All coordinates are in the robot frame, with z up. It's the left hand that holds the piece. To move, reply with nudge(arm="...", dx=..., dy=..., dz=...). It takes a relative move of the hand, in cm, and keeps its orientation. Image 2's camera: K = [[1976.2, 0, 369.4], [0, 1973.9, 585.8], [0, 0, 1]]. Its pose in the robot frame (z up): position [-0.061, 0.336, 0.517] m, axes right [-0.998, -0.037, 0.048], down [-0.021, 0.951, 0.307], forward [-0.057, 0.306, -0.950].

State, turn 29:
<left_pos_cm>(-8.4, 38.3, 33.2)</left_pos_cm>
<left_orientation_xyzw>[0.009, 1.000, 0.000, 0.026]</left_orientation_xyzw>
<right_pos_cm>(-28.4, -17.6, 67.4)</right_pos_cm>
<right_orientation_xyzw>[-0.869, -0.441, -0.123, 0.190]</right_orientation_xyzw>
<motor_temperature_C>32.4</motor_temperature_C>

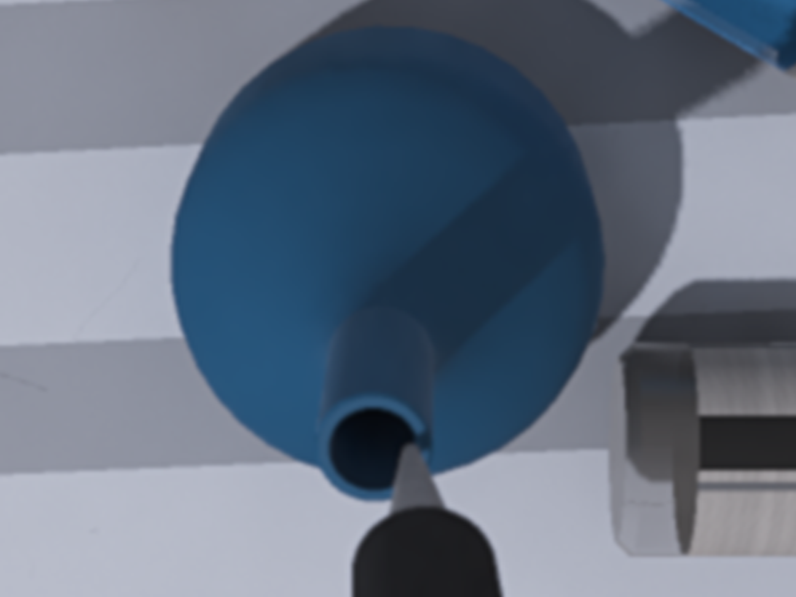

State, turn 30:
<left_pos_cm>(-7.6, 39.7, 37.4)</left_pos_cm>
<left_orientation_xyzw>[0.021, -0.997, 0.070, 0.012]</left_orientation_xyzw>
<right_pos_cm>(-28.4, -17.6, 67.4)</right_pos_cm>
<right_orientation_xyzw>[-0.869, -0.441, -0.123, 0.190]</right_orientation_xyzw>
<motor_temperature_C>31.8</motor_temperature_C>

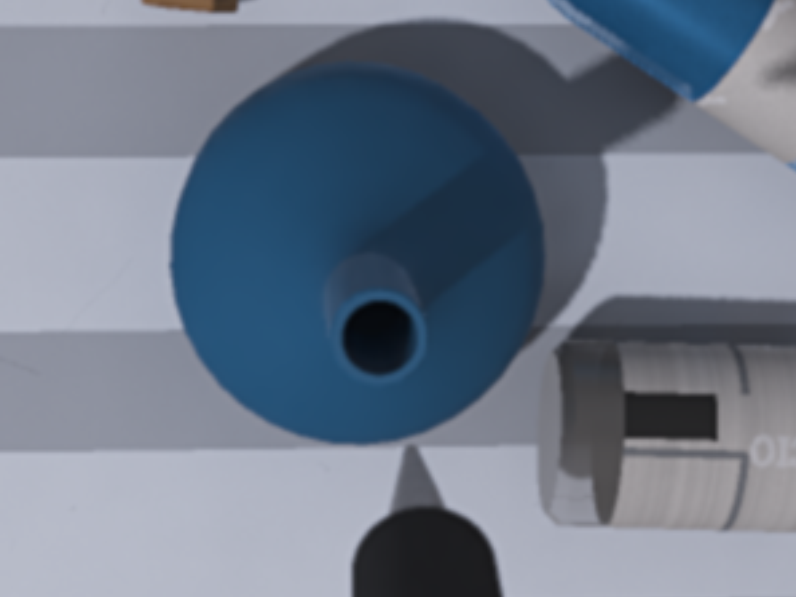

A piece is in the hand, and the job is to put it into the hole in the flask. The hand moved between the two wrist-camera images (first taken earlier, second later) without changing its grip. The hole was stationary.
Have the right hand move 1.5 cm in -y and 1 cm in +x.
nudge(arm="right", dx=1.0, dy=-1.5, dz=0.0)
